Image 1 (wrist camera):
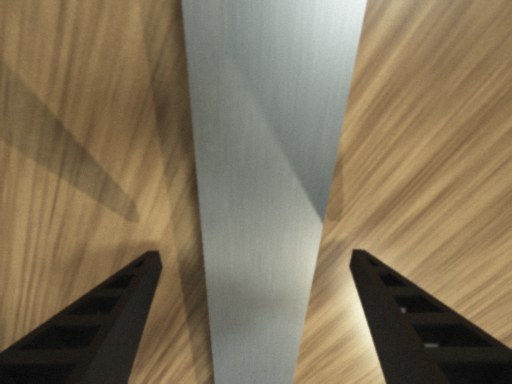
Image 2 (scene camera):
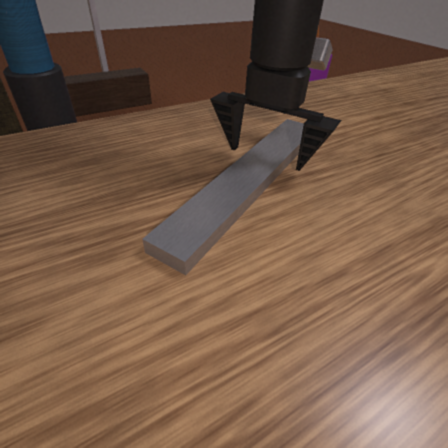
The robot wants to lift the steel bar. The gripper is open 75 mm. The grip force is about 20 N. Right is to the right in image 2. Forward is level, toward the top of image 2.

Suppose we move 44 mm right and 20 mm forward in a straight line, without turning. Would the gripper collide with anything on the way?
Yes
